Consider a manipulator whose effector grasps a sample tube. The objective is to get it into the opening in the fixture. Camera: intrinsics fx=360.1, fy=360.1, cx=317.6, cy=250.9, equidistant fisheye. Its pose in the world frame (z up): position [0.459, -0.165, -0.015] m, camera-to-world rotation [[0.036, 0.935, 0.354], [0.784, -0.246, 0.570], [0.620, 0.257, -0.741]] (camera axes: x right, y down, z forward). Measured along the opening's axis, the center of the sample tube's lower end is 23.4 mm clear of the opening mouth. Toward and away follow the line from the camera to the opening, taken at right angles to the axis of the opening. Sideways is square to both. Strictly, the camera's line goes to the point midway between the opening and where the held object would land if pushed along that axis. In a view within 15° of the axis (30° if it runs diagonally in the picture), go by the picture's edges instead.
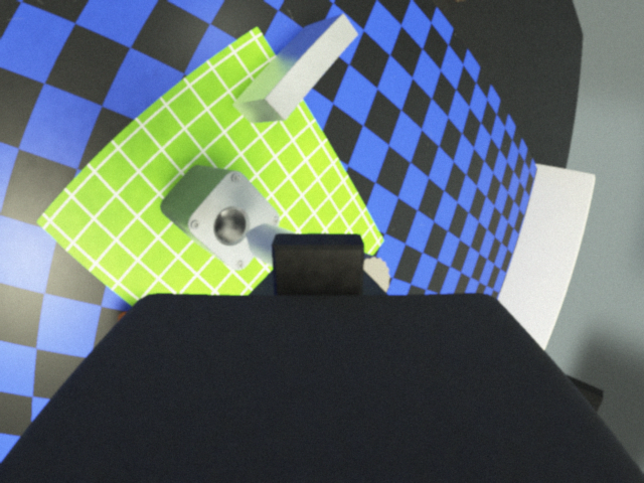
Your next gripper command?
It's lined up and straight, so guide it straight in.
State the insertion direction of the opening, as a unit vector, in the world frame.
[0.00, 0.00, -1.00]
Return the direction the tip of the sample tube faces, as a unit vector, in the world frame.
[0.00, 0.00, -1.00]
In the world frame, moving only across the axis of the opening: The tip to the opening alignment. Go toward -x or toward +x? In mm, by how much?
+x, 0.1 mm
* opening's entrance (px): [232, 226]
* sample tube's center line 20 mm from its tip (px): [266, 242]
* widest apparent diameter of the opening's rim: 35 px
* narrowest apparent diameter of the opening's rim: 30 px
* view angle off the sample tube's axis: 31°
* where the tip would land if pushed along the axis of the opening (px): [232, 226]
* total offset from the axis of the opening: 0.2 mm
